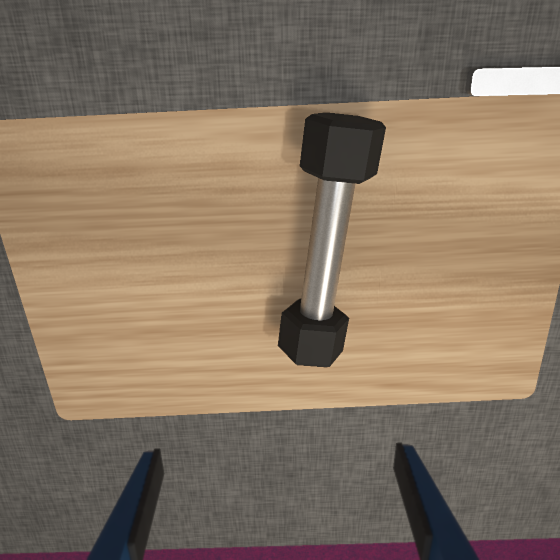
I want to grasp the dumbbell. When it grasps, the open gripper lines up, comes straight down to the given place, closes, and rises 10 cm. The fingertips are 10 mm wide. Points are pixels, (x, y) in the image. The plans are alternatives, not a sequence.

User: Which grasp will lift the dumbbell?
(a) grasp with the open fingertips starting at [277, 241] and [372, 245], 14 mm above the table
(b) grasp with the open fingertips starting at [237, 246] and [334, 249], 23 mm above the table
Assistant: (a)

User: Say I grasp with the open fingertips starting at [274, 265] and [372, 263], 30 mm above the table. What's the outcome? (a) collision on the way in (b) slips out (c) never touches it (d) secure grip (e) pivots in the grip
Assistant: b

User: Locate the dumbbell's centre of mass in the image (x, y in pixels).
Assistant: [326, 247]

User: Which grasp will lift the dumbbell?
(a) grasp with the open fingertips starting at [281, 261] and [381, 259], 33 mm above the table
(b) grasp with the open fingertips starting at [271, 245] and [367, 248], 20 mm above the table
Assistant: (b)
